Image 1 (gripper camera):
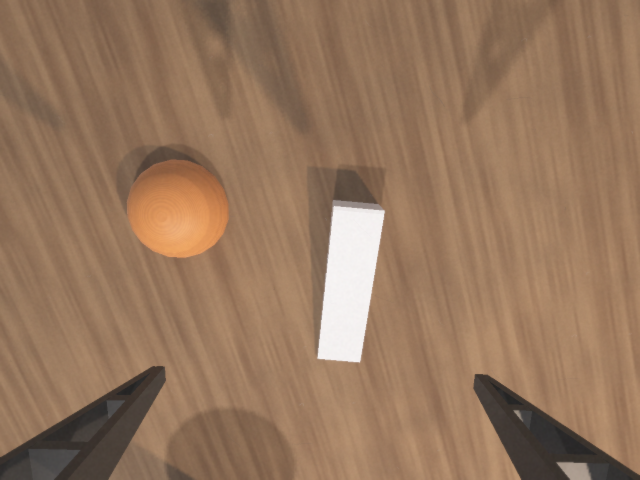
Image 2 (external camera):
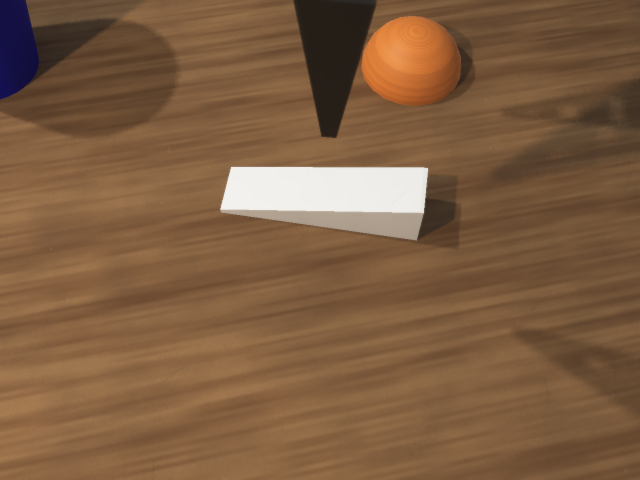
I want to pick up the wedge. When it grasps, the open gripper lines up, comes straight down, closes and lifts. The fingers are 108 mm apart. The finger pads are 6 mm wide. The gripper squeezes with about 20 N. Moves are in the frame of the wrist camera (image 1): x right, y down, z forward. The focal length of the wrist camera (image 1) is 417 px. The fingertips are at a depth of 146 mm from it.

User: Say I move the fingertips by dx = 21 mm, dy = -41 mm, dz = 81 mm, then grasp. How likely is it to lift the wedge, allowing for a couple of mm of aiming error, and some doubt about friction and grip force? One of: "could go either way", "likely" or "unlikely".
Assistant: could go either way

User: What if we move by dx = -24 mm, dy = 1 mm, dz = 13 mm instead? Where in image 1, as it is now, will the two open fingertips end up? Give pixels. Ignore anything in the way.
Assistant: (116, 365) and (399, 372)

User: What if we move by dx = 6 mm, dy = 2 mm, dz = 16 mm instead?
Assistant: (195, 365) and (474, 372)
